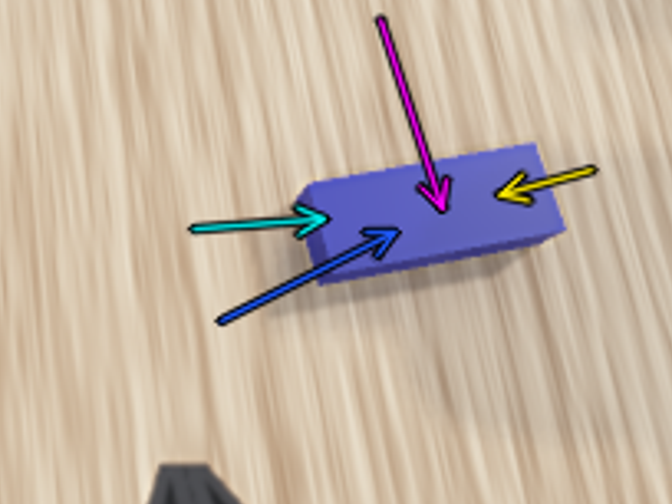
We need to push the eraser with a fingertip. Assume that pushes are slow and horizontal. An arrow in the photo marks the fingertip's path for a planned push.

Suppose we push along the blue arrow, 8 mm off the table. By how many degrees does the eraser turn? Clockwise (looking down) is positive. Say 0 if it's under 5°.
0
